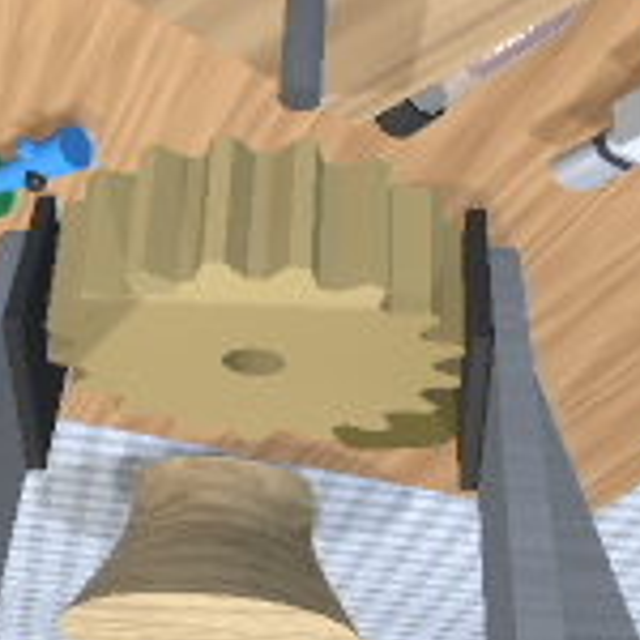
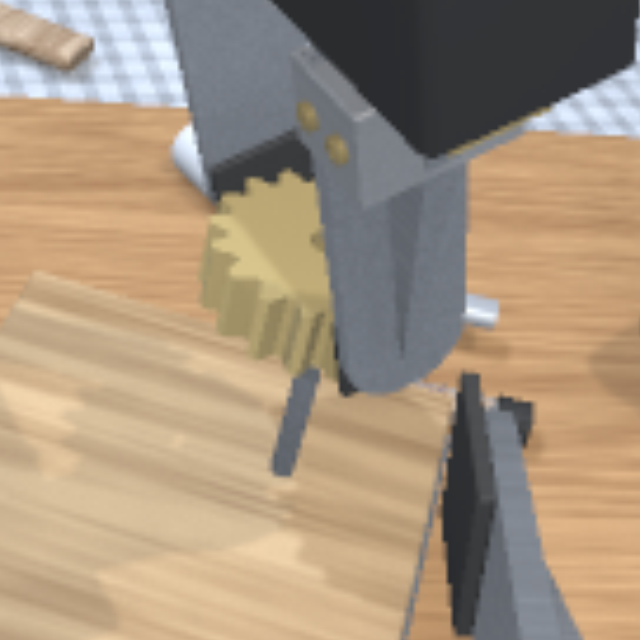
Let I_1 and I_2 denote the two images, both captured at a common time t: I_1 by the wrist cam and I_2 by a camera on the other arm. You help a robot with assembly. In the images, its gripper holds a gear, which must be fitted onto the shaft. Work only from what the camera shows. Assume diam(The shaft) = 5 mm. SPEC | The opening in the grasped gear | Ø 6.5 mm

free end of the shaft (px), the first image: [299, 99]
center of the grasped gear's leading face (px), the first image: [262, 243]
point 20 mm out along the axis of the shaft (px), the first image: [289, 248]
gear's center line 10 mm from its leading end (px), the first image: [256, 328]
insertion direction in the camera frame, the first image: [0.07, -0.83, 0.55]
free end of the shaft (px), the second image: [308, 371]
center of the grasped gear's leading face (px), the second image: [313, 300]
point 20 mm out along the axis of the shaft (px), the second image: [329, 295]
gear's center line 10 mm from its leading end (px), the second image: [324, 258]
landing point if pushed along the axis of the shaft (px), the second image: [290, 386]
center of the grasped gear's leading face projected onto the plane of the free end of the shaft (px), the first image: [275, 70]
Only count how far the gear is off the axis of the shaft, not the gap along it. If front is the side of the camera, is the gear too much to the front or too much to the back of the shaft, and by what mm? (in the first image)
Too much to the front, 5.5 mm.
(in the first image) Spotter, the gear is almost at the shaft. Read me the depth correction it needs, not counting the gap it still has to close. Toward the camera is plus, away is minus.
-5.5 mm
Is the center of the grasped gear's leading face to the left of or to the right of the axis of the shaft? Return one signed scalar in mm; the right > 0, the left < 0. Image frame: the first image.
-3.0
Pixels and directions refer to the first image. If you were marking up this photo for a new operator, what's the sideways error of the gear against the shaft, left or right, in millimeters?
Left, 3.0 mm
